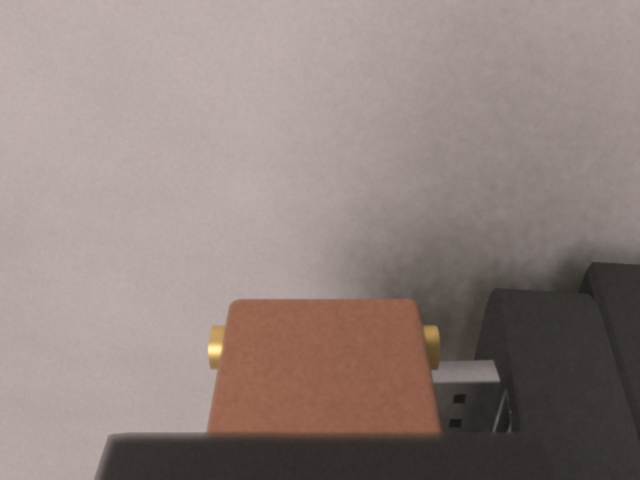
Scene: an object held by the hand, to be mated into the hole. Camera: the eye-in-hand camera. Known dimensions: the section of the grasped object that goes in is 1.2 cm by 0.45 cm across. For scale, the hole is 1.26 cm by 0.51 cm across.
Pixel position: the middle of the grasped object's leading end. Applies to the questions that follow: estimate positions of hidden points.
[492, 398]

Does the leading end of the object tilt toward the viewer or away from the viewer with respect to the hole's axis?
away

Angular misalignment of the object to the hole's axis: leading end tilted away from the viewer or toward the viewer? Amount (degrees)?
away, 4.0°

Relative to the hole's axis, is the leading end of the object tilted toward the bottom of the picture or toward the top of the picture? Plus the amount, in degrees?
up, 5.8°

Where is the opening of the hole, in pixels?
[500, 433]

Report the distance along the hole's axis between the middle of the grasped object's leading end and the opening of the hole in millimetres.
1.5 mm

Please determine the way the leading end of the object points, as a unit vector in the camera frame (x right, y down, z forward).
[1.00, -0.02, 0.02]

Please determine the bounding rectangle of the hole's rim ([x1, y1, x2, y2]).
[492, 393, 510, 471]

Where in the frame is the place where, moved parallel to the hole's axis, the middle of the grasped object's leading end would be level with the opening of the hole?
[502, 399]

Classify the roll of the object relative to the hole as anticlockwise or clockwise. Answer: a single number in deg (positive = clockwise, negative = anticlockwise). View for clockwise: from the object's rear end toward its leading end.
-6.3

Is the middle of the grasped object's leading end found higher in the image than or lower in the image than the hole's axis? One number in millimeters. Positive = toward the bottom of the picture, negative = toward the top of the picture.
-5.0

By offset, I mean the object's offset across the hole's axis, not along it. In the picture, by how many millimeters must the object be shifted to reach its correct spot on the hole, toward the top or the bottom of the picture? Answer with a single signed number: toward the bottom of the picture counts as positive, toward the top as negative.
+5.0 mm

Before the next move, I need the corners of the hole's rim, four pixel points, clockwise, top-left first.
[506, 393], [510, 423], [495, 471], [492, 441]

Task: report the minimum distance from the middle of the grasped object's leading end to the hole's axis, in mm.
5.1 mm

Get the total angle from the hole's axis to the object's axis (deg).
7.0°
